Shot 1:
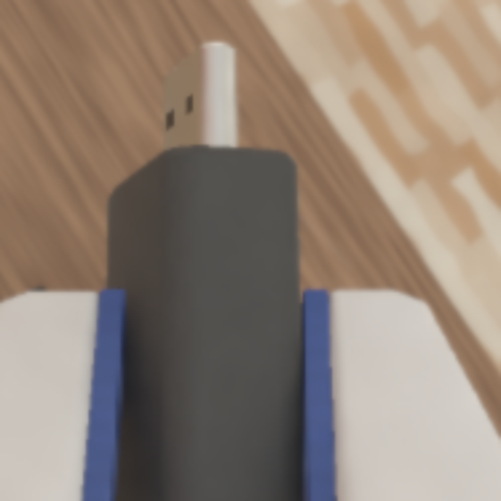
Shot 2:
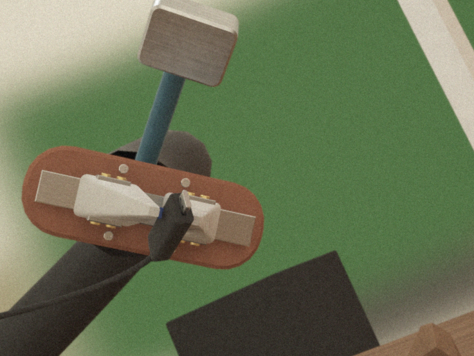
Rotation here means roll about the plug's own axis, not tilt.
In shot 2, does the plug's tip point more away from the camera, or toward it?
Toward

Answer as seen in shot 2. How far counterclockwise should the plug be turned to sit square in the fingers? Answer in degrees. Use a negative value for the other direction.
-19
